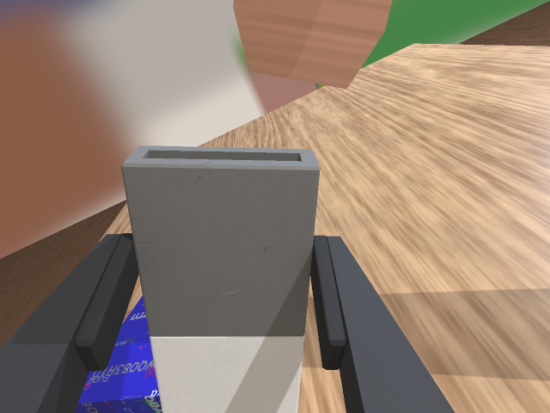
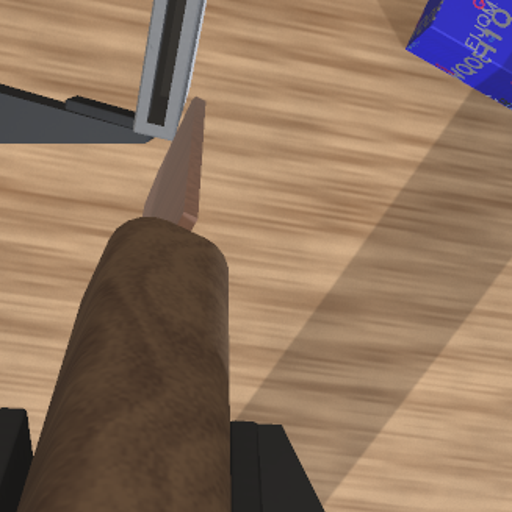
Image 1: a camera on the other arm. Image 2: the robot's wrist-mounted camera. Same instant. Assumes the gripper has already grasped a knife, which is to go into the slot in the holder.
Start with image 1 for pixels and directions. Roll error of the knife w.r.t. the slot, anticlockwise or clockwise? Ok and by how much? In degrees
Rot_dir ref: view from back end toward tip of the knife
14° clockwise
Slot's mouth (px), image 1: (223, 155)
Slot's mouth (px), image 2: (166, 62)
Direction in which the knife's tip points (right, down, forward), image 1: [-0.15, 0.89, 0.42]

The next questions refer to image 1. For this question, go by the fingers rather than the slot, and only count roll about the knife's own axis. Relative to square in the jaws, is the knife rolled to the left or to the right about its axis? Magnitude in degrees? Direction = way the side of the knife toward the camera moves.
23° left
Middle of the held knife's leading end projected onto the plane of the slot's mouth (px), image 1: (293, 146)
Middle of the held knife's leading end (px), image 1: (297, 79)

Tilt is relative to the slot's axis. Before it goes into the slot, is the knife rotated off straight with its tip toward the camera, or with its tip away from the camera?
It's rotated with its tip toward the camera.
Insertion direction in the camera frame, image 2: [0.02, -0.52, 0.85]
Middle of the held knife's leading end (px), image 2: (176, 138)
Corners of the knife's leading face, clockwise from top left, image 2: (191, 100), (196, 102), (162, 173), (157, 171)
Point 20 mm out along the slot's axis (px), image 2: (156, 78)
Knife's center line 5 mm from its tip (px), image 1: (303, 43)

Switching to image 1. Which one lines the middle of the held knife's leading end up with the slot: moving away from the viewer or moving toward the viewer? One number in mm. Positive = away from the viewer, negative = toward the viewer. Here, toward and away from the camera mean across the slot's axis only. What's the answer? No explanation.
-5

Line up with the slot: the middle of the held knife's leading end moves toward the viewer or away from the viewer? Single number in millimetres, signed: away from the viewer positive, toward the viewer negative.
-5

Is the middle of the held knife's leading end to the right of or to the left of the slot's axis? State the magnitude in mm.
11 mm right
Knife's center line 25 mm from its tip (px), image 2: (167, 195)
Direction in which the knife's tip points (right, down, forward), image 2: [0.01, -0.62, 0.78]
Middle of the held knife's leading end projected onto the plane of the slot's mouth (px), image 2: (179, 126)
